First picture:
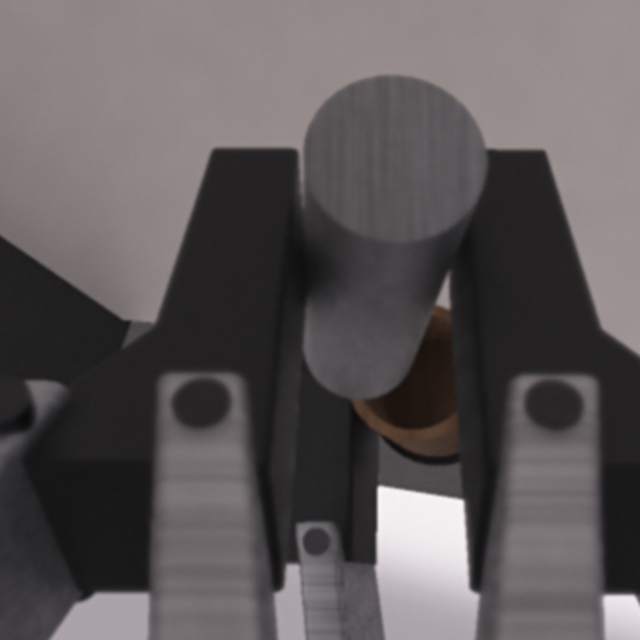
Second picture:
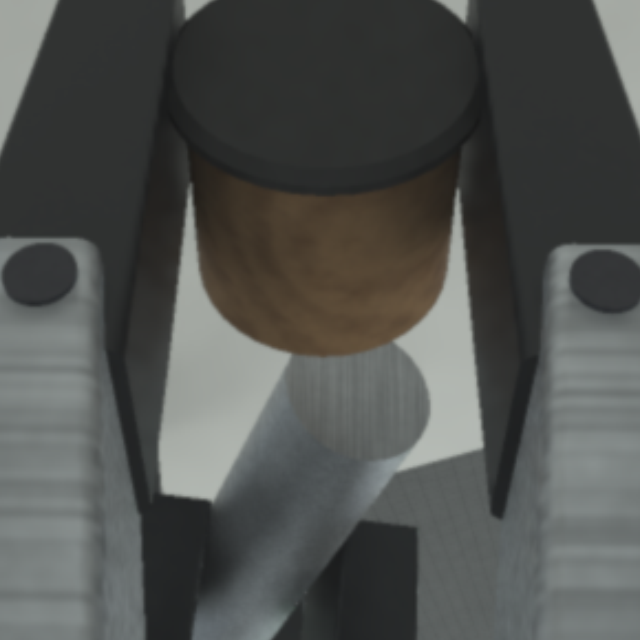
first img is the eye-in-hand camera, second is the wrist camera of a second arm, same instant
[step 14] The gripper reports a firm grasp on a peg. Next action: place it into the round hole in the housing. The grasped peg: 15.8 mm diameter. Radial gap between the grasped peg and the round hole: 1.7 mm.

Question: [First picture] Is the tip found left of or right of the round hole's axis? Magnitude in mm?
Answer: left, 3.9 mm
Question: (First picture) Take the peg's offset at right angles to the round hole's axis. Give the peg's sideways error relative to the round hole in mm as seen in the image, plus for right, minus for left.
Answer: -3.9 mm
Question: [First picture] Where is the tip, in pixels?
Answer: (359, 345)
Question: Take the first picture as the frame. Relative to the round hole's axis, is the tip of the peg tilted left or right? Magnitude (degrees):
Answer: left, 17°
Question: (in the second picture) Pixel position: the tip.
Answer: (359, 390)
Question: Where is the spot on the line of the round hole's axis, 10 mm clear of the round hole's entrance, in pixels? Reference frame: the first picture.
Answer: (401, 357)
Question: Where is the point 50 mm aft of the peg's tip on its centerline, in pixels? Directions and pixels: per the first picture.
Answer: (386, 201)
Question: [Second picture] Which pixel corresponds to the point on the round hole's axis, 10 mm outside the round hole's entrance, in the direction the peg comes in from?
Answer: (322, 323)
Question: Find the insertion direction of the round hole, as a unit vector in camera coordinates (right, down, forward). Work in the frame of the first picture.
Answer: [0.23, 0.25, 0.94]
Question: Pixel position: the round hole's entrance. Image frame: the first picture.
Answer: (414, 370)
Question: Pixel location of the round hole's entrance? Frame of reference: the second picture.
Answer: (323, 257)
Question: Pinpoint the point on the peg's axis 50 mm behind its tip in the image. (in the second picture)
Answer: (238, 581)
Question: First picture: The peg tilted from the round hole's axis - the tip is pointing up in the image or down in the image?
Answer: down
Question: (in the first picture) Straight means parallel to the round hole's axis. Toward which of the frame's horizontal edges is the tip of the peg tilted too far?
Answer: Toward the bottom edge
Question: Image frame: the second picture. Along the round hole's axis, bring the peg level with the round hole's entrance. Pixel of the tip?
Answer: (365, 260)
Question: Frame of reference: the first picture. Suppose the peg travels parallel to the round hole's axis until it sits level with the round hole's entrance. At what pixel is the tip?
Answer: (390, 373)
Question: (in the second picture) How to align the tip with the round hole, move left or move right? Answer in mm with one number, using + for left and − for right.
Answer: 3.9
